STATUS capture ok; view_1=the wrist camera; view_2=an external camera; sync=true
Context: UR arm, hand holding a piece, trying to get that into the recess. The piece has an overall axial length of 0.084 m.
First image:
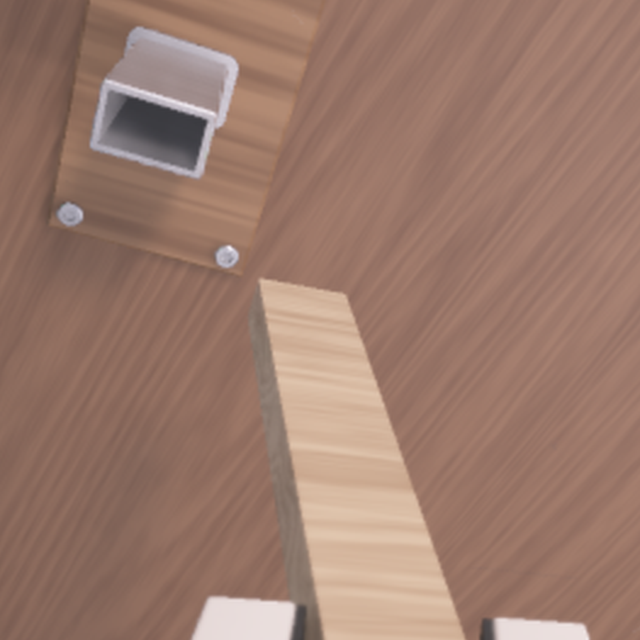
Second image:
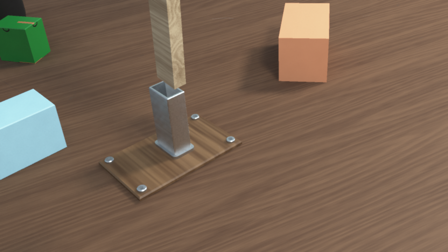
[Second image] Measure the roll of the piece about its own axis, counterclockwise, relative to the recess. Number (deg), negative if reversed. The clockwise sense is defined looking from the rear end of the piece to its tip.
1.3
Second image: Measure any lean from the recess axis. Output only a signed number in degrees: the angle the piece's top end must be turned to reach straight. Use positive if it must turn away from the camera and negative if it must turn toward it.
7.3
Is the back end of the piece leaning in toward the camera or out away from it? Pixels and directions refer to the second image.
toward
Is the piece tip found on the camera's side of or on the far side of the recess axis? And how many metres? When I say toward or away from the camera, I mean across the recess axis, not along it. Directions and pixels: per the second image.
0.035 m to the camera's side
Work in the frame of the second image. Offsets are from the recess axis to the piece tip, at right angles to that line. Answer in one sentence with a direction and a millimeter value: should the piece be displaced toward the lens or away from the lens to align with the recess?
It should be displaced 35 mm away from the lens.
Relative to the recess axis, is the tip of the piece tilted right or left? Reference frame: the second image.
Left
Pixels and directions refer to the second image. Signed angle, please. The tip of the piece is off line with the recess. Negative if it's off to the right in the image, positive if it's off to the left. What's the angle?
1.9°
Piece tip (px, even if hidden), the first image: (296, 302)
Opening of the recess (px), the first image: (152, 131)
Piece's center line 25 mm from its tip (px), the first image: (317, 388)
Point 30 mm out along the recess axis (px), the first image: (126, 185)
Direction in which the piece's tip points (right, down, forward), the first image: [-0.18, -0.54, 0.82]
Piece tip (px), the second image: (171, 81)
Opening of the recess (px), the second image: (166, 89)
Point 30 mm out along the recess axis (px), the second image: (160, 46)
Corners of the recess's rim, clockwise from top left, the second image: (151, 87), (164, 81), (181, 91), (167, 97)
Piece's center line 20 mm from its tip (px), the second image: (168, 51)
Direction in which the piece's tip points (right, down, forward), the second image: [0.01, 0.75, 0.66]
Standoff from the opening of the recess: 0.024 m
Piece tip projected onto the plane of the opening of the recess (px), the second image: (176, 118)
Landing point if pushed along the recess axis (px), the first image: (293, 247)
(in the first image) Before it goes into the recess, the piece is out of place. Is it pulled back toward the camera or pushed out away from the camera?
Pushed out
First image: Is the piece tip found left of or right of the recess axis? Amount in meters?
0.030 m right
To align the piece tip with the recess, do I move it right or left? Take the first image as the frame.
Left
